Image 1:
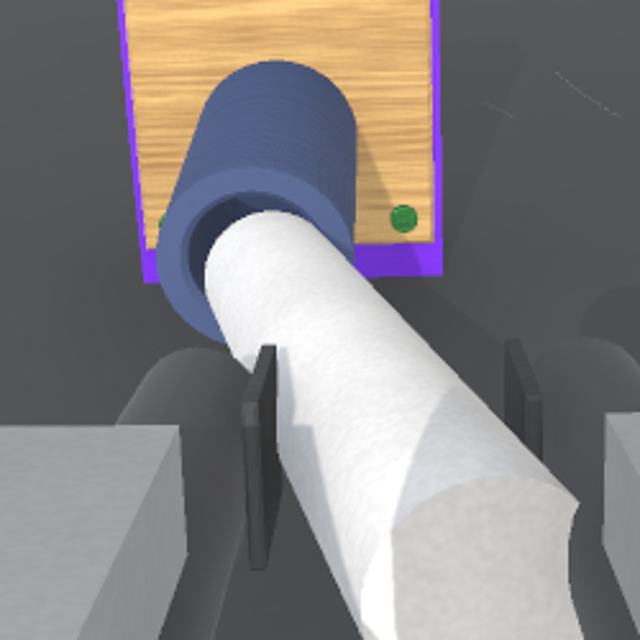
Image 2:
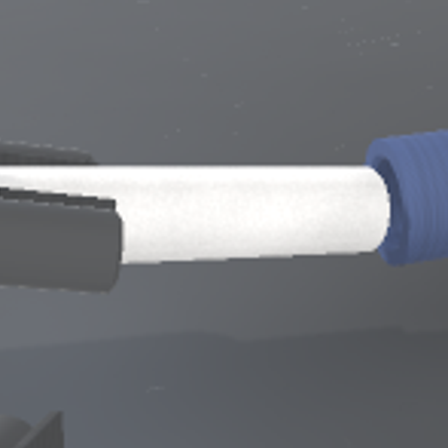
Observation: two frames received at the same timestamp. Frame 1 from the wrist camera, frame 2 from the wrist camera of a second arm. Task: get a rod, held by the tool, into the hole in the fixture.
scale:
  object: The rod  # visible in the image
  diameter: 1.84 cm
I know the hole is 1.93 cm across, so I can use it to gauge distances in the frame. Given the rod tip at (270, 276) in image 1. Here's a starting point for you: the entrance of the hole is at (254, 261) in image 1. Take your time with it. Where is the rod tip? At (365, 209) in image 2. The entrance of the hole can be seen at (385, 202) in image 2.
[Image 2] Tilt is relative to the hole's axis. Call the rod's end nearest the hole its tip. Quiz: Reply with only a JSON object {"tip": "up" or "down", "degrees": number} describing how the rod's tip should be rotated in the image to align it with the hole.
{"tip": "up", "degrees": 5.6}
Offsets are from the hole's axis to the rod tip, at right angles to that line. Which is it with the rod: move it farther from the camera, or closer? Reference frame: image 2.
Move it farther from the camera, 2.6 mm.
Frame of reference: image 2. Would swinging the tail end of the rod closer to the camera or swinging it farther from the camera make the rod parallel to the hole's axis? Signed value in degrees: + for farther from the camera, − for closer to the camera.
16.3
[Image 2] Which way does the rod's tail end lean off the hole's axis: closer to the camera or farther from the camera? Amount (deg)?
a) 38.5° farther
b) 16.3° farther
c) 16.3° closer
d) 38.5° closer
c
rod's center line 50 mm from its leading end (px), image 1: (343, 384)
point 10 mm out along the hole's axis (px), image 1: (248, 291)
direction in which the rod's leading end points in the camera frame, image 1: [-0.20, -0.17, 0.97]
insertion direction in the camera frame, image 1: [0.02, -0.37, 0.93]
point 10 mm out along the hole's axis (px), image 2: (342, 208)
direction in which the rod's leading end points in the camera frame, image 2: [0.85, -0.05, 0.53]
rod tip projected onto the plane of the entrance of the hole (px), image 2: (389, 206)
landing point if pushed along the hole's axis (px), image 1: (273, 259)
